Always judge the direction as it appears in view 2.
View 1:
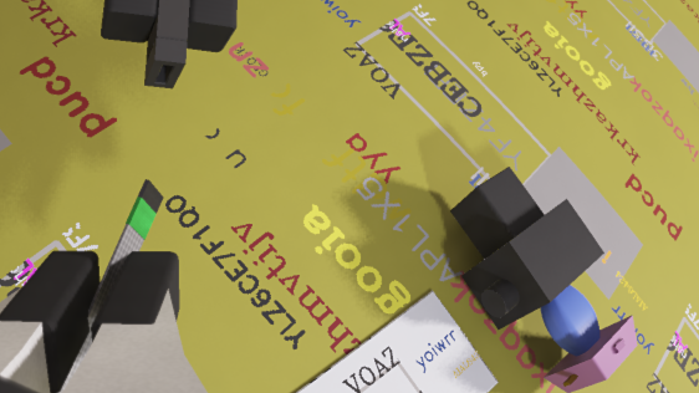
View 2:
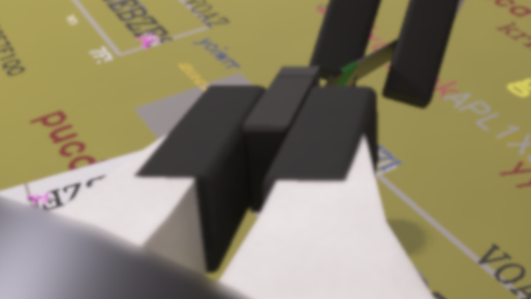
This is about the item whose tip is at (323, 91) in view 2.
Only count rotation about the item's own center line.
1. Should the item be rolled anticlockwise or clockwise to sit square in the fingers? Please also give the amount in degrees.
Anticlockwise, 16 degrees
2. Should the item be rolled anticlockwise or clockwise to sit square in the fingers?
Anticlockwise
